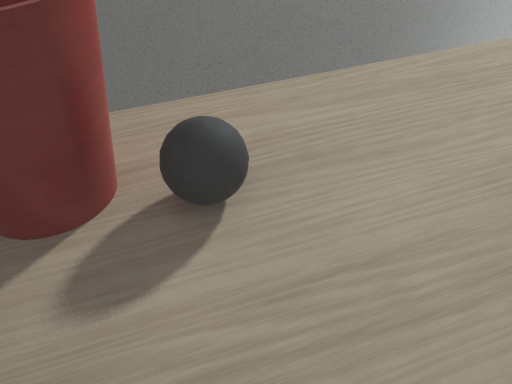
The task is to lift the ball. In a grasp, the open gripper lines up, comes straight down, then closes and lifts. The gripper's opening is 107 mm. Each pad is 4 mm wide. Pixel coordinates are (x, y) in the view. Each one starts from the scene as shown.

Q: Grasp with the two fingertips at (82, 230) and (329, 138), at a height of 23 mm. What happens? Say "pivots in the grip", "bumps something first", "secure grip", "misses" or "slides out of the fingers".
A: slides out of the fingers

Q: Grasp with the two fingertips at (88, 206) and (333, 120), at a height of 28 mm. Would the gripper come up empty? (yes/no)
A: yes
